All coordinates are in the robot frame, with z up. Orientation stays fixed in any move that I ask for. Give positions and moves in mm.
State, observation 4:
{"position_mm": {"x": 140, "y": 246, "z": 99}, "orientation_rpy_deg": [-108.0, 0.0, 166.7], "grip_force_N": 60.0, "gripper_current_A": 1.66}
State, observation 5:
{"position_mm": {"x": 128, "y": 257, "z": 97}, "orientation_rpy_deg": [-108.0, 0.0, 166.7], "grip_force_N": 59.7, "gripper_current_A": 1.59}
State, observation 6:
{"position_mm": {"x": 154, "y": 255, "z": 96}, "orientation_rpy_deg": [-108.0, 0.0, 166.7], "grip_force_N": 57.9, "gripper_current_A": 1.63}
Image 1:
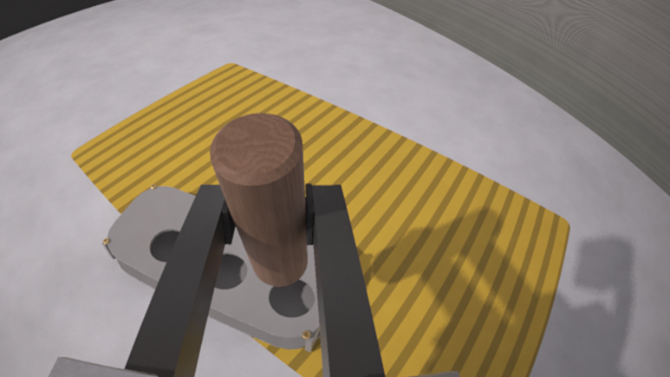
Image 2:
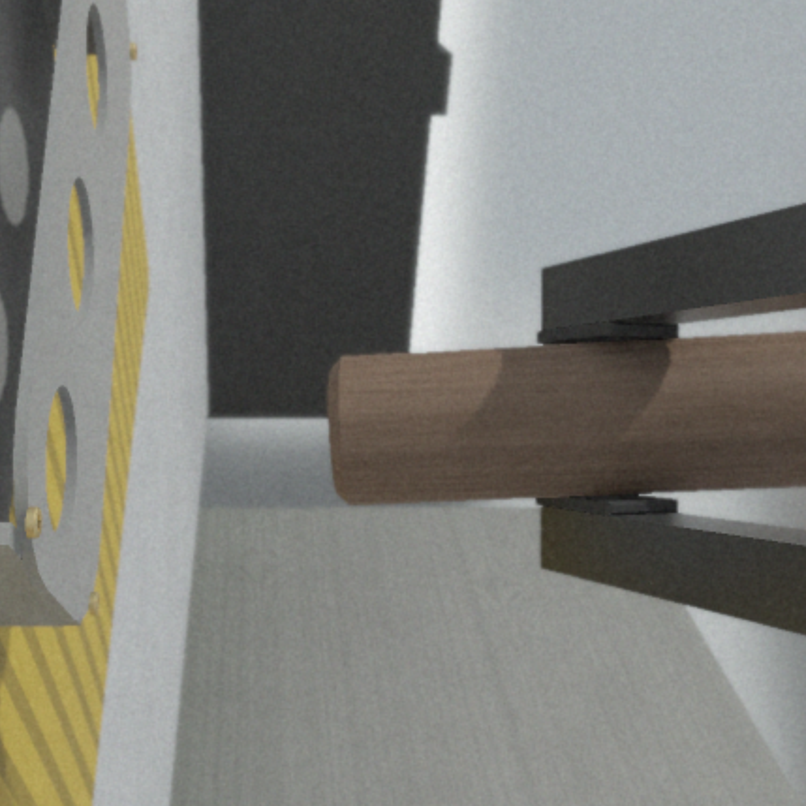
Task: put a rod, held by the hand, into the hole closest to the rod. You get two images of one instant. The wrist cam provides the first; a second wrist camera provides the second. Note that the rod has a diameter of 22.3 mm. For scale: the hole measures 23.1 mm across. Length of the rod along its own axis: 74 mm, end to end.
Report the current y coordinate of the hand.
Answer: 255

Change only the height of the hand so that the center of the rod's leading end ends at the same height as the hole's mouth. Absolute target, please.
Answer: {"x": 154, "y": 255, "z": 55}

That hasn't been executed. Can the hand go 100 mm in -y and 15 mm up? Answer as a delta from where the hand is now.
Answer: {"x": 0, "y": -100, "z": 15}
